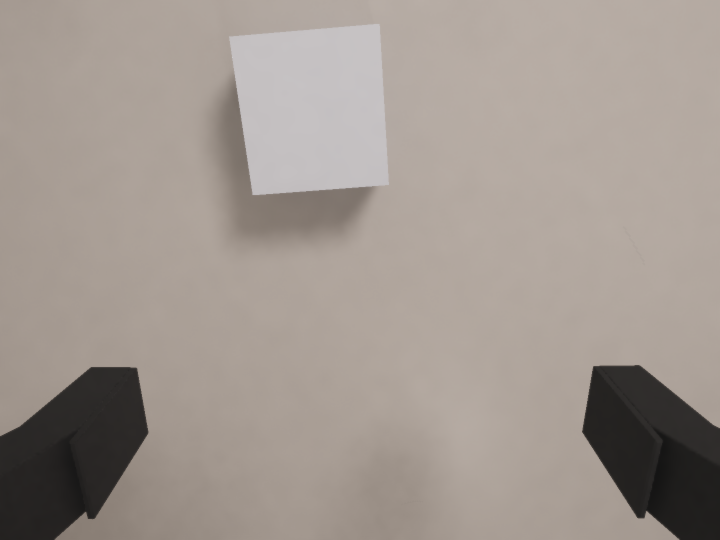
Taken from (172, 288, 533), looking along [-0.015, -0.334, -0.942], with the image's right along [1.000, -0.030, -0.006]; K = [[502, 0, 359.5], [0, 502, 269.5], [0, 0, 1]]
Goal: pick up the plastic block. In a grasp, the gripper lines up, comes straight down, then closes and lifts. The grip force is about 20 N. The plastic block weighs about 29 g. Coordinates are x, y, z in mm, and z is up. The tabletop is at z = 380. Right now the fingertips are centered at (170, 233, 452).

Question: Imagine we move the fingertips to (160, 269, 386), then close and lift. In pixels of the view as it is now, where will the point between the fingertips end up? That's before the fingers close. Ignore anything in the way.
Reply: (324, 161)

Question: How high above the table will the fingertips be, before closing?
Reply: 6 mm

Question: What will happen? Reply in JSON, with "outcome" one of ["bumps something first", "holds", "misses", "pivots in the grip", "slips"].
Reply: {"outcome": "holds"}
